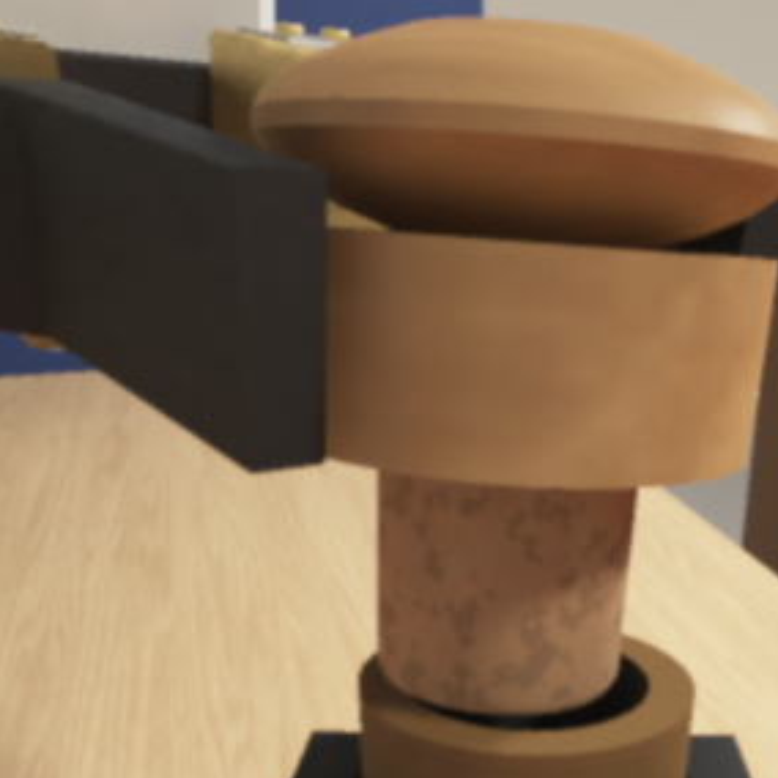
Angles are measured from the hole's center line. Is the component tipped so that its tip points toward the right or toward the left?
Its tip points toward the left.
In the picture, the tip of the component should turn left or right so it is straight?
right
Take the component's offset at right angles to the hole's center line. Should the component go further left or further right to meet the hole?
right
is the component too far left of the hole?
yes
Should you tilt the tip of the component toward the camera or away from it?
away
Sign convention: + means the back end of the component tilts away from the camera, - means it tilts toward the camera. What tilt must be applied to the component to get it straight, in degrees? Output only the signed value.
-2
